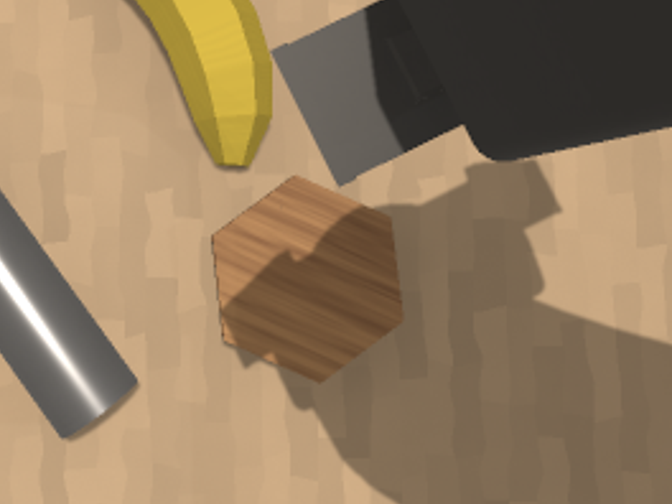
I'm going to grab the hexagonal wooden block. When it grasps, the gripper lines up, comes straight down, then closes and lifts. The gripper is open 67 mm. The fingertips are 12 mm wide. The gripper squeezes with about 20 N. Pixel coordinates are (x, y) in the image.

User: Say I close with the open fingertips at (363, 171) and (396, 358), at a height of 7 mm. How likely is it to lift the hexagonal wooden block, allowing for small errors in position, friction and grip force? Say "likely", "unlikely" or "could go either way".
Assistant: could go either way
